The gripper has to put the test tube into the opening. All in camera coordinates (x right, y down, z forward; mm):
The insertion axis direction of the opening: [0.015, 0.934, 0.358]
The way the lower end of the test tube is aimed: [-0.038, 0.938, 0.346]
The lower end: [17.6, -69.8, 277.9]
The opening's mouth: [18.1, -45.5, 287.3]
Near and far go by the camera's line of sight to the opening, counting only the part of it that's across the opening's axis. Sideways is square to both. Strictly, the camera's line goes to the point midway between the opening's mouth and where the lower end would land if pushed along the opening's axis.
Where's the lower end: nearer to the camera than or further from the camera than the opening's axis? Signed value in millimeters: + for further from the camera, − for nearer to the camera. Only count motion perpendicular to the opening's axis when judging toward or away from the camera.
0.0
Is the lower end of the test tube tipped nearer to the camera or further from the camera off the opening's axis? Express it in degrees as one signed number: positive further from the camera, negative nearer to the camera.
-0.9
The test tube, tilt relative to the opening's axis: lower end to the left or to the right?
left
